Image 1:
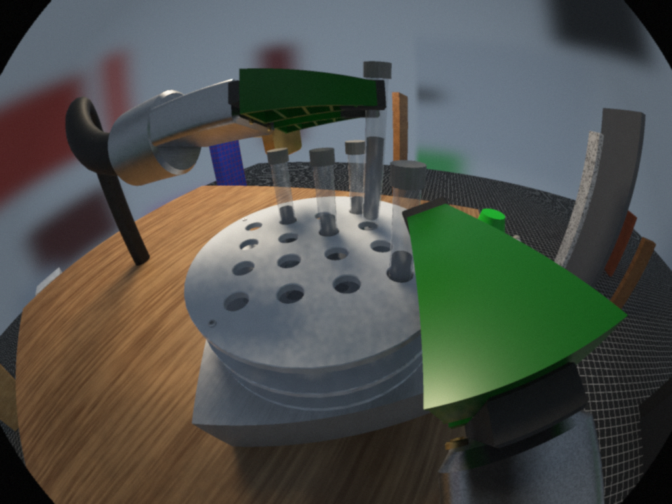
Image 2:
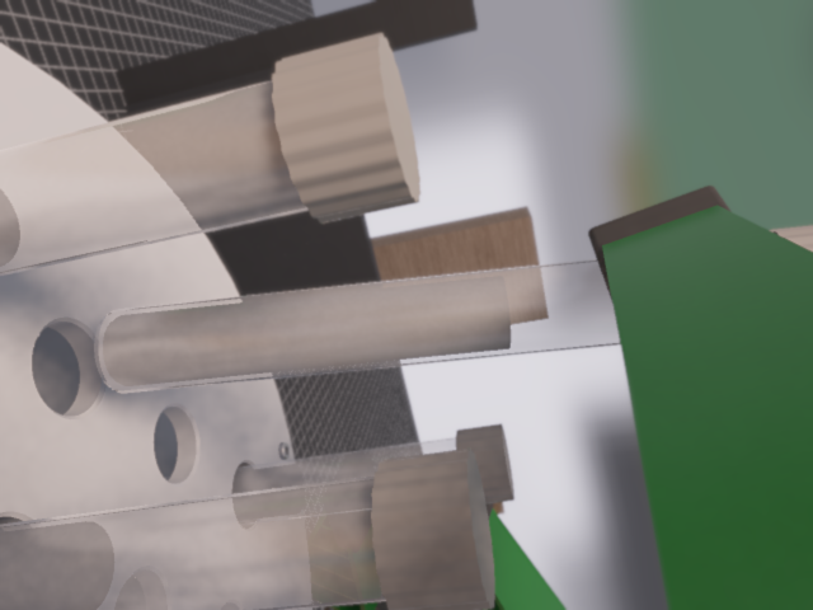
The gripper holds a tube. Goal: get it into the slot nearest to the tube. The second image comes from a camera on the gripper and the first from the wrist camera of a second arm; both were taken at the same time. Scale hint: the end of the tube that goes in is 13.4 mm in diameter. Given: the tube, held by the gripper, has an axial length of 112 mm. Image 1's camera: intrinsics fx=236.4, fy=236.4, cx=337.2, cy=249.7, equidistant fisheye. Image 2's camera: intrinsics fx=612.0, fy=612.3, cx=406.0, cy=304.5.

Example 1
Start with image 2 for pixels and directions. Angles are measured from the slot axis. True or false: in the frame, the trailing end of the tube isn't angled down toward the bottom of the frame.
False
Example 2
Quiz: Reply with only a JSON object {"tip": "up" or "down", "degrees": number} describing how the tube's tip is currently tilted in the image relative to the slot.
{"tip": "up", "degrees": 4}
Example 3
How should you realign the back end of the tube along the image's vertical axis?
Tilt it up
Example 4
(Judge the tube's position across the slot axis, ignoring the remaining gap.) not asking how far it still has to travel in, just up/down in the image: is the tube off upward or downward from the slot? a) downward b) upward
b
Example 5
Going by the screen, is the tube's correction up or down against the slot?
The correction is down on the screen.
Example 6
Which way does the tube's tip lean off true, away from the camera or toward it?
Toward
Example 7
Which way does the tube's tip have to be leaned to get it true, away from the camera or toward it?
Away
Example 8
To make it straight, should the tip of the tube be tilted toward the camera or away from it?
The tip should be tilted 7° away from the camera.
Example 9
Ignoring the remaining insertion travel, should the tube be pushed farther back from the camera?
No.
